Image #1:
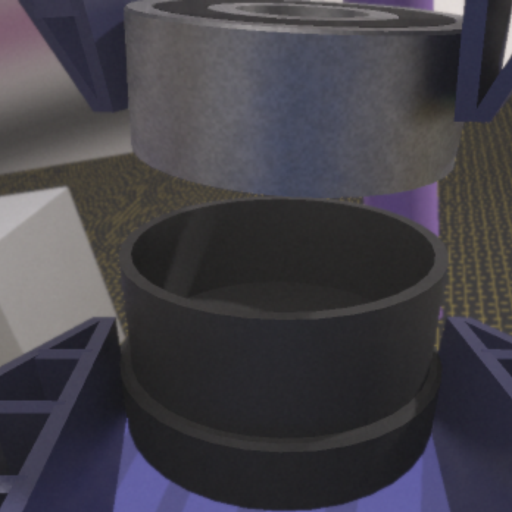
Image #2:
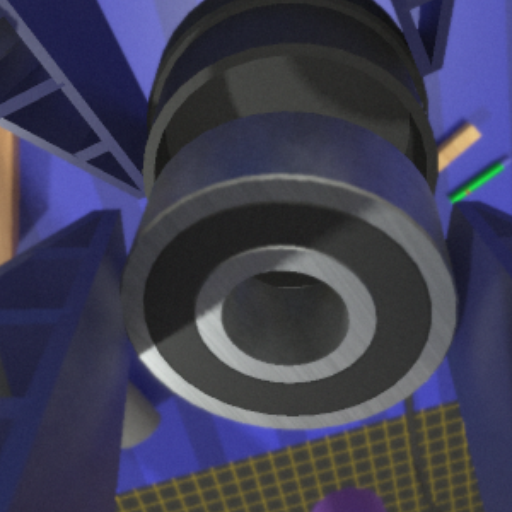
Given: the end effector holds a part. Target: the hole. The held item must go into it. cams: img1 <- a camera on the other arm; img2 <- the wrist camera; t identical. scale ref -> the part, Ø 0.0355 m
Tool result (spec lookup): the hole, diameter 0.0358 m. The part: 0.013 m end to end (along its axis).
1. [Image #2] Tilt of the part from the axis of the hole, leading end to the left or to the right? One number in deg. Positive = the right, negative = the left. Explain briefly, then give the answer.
Leading end at (289, 245)
10 mm back along its center line: (285, 300)
If it were straight, that would be at (292, 301)
The difference has a component of 6.0 px to the left
At about 9.22 px/mm, that's 6.0 / 9.22 = 0.7 mm
Its back end leans asin(0.7 / 10) = 4° that way, so its leading end points to the right
=> 4
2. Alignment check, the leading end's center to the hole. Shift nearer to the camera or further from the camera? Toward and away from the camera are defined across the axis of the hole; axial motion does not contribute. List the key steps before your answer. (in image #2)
Image #2: leading end at (289, 245), hole at (289, 184)
Image #1: leading end at (290, 144), hole at (280, 243)
Let g be the gap along the axis, d the offset away from image #2's camera, and s the offset to the right in image #2
s ≈ -0.4 mm
In image #2 it looks 7.4 mm out along the axis: 0.54 g + 0.84 d = 7.4
In image #1 it looks 11.1 mm out along the axis: 0.93 g + 0.34 d + 0.12 s = 11.1
Solving: g = 11.5 mm, d = 1.4 mm
=> Nearer
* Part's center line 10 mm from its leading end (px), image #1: (299, 45)
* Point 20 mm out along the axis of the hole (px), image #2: (294, 282)
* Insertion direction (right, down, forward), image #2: [0.03, -0.58, 0.81]
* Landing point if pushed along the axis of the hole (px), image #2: (286, 193)
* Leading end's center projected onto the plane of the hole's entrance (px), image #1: (287, 240)
